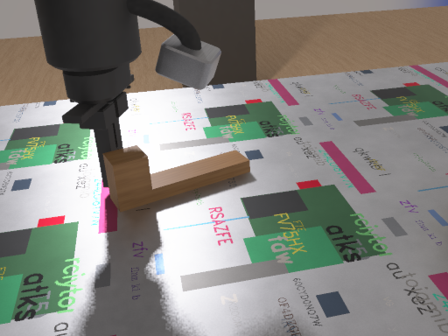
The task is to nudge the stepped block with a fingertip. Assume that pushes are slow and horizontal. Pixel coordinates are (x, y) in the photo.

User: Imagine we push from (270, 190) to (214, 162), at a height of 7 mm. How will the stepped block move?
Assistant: It slides, and turns counterclockwise by about 25° (seen from above).
